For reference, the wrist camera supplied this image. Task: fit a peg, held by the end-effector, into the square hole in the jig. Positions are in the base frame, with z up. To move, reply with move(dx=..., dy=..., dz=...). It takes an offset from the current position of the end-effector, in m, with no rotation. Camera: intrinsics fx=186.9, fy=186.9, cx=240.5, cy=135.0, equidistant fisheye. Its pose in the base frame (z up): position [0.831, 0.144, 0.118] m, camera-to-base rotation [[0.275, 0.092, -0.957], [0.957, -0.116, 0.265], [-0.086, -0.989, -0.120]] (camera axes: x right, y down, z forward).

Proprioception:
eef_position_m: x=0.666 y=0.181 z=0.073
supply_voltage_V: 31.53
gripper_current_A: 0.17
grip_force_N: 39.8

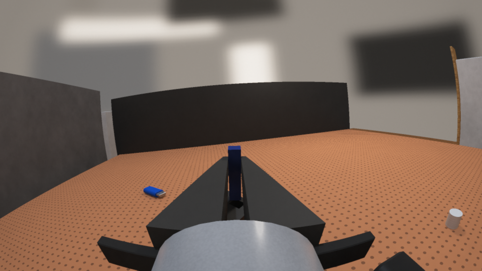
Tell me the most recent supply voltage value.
31.53 V
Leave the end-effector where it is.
move(dx=0.000, dy=0.000, dz=0.000)
